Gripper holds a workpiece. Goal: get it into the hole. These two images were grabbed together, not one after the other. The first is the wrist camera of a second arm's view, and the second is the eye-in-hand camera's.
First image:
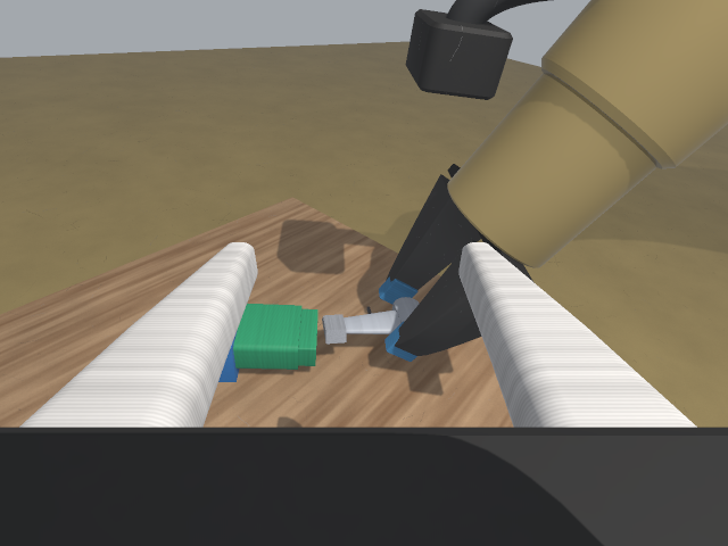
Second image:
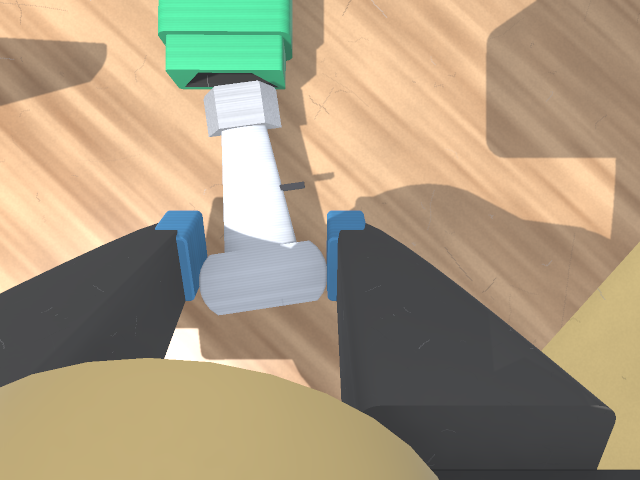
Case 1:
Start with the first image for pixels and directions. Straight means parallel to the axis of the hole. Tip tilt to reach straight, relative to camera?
6° away from the camera.

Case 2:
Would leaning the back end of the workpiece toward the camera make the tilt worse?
No

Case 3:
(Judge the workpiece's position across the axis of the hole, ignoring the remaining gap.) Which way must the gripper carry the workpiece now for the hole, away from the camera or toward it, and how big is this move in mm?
Away from the camera, 1 mm.

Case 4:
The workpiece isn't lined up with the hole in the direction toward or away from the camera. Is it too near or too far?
Too near

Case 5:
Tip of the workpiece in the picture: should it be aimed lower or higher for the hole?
higher

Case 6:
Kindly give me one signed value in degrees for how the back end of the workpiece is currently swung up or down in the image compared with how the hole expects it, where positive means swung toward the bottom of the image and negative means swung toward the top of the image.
-6°

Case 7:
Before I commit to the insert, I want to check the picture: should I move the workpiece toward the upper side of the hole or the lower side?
Move it toward the lower side in the picture.
